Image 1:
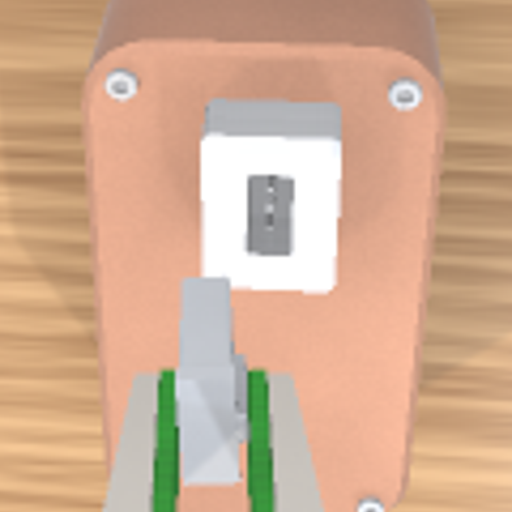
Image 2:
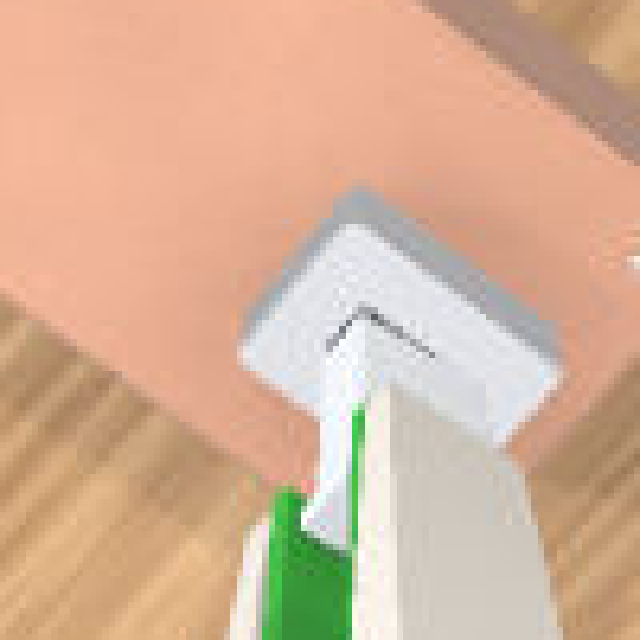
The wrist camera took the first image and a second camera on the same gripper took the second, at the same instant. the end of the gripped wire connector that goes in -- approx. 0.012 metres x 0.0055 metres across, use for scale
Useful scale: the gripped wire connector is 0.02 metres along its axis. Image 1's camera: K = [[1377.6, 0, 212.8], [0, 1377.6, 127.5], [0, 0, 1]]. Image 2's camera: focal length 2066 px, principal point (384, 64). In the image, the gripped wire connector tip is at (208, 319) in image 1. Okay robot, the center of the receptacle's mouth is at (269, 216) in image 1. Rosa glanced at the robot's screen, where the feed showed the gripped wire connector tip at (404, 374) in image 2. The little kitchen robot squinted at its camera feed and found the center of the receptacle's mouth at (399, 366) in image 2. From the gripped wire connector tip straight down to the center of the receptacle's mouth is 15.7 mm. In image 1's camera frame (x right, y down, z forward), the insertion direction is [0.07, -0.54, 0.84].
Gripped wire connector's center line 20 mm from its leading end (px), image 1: (207, 429)
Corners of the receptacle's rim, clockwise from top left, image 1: (247, 174), (294, 176), (291, 256), (246, 254)
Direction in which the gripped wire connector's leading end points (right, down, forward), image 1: [0.00, -0.44, 0.90]
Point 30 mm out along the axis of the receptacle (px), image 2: (381, 556)
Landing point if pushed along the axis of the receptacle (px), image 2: (411, 288)
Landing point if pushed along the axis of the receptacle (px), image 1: (217, 237)
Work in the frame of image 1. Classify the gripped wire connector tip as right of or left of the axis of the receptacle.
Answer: Left
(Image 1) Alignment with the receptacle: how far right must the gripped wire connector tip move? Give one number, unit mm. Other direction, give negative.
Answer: 6
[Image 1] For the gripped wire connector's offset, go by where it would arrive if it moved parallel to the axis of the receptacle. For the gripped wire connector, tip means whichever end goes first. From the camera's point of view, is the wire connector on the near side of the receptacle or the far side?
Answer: The far side.
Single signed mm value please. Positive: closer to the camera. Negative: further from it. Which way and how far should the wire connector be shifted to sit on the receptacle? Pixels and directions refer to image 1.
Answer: 4
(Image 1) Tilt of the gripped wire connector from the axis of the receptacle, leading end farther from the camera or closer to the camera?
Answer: Farther
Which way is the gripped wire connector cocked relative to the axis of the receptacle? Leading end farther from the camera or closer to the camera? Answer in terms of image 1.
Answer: Farther
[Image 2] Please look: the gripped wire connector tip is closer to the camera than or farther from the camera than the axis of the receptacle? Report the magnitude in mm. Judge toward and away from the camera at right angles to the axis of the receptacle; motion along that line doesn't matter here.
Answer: Closer, 7 mm
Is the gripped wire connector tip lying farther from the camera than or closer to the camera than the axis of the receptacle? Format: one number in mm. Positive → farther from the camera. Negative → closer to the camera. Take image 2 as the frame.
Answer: -7
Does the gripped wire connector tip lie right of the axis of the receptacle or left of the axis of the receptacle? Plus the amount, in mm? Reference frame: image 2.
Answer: 0 mm
